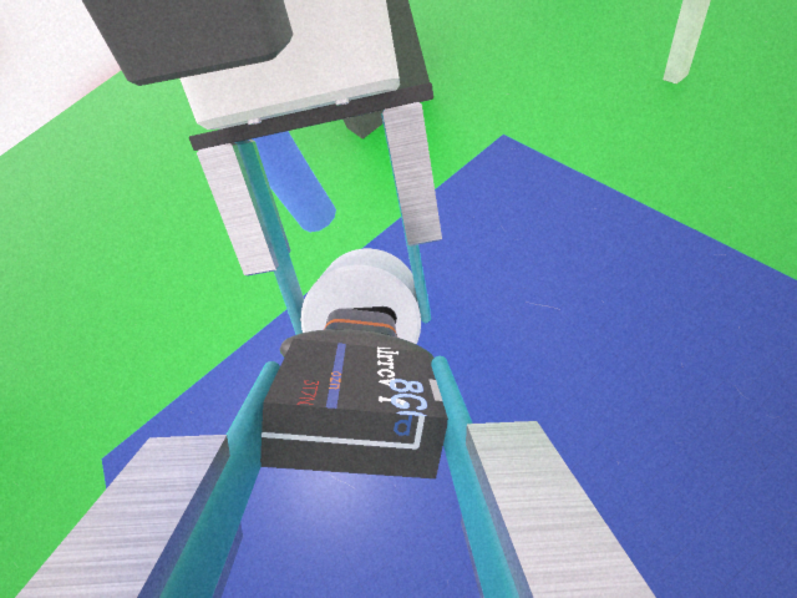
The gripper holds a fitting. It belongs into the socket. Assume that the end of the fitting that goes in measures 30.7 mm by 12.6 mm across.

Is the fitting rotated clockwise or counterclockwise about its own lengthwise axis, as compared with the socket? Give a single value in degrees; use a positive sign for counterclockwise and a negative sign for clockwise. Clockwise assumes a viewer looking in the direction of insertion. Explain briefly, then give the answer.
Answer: Across its tip, its midline runs from x=329, y=319 to x=393, y=326
Matched to the socket, that would run from x=329, y=326 to x=393, y=319
So it's rolled about 13° clockwise
=> -13

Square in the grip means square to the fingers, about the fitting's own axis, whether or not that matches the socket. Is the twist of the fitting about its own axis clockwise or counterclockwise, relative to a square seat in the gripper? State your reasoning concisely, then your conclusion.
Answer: Across its tip, its midline runs from x=329, y=319 to x=393, y=326
Square in the fingers, that would run from x=329, y=323 to x=393, y=322
So it's rolled about 8° clockwise
=> clockwise

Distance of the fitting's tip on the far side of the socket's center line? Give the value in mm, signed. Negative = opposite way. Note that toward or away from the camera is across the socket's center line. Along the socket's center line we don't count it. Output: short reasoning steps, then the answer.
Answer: Tip at x=361, y=323, socket at x=365, y=319
Gap along the axis ≈ 12.8 mm
Pushed straight in, it lands at x=364, y=313
Its miss has a component of 6.1 px towards the camera
Scale that way ≈ 1.93 px/mm
Offset = 6.1 / 1.93 = 3.2 mm
=> -3.2

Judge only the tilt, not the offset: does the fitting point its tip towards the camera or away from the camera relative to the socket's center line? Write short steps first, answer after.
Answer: If it were straight, the fitting would be seen about 23° from end-on
It's seen about 21° from end-on
Its back end leans 23 - 21 = 2° towards the camera, so its tip points away from the camera
=> away

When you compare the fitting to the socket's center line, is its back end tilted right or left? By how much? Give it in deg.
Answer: right, 5°

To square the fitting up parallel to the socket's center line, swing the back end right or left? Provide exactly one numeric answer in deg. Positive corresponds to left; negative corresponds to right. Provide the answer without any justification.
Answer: 5
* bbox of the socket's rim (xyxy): [333, 306, 396, 333]
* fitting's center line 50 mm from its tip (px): x=358, y=377
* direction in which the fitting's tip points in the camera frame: [-0.07, -0.30, 0.95]
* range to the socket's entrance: 19.1 cm
